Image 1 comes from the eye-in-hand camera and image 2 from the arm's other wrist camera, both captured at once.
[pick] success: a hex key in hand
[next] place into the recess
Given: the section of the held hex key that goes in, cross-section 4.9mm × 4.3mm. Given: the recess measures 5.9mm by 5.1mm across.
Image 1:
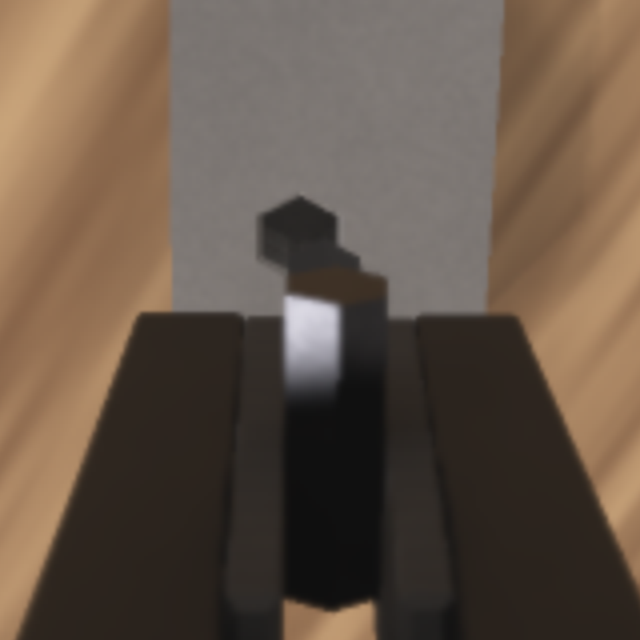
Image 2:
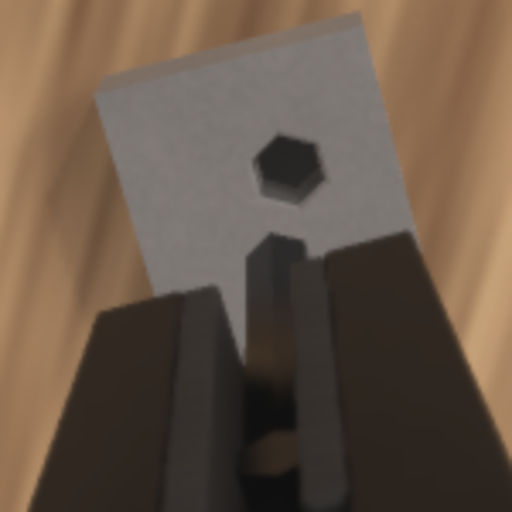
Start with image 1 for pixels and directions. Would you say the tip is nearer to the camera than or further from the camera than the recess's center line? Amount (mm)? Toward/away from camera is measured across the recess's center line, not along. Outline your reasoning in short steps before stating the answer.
Image 1: tip at (323, 275), recess at (299, 238)
Image 2: tip at (280, 262), recess at (287, 171)
Let g be the gap along the axis, d the offset away from image 1's camera, and s the offset to the right in image 1
s ≈ 1.5 mm
In image 1 it looks 2.2 mm out along the axis: 0.39 g + 0.92 d - 0.01 s = 2.2
In image 2 it looks 6.5 mm out along the axis: 0.24 g - 0.92 d + 0.3 s = 6.5
Solving: g = 13.1 mm, d = -3.2 mm
So: nearer, 3.2 mm
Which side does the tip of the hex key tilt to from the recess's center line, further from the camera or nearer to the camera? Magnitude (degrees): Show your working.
If it were straight, the hex key would be seen about 24° from end-on
It's seen about 20° from end-on
Its tail end leans 24 - 20 = 4° nearer to the camera, so its tip points further from the camera
So: further, 4 deg
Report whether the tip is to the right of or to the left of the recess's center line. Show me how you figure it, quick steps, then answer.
Tip at (323, 275), recess at (299, 238)
Gap along the axis ≈ 13.0 mm
Pushed straight in, it lands at (321, 194)
Its miss has a component of 22.3 px to the right
Scale that way ≈ 15.16 px/mm
Offset = 22.3 / 15.16 = 1.5 mm
So: right
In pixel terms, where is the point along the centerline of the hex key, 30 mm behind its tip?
(331, 497)
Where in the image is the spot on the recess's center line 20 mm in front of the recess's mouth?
(300, 375)
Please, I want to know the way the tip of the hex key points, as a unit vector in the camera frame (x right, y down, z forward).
[-0.08, -0.33, 0.94]
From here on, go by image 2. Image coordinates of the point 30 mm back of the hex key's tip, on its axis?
(287, 459)
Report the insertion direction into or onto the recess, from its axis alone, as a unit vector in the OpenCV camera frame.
[-0.06, -0.26, 0.96]
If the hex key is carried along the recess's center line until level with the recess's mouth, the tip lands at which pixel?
(281, 214)
